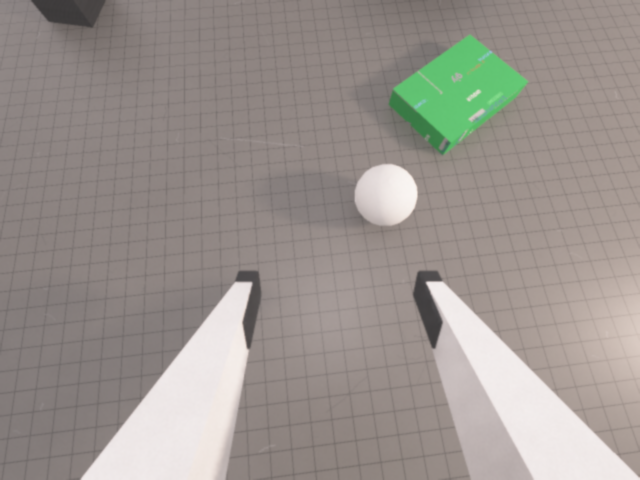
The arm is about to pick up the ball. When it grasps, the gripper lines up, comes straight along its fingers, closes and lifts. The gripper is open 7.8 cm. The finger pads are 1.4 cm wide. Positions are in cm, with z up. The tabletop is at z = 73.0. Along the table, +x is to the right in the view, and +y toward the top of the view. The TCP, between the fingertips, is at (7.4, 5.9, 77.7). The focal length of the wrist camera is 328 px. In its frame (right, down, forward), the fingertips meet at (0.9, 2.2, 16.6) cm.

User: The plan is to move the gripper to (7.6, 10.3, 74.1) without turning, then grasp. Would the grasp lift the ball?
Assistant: No.

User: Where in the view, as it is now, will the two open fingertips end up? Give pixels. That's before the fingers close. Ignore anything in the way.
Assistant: (276, 225) and (396, 225)

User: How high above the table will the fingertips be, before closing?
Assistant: 1.1 cm
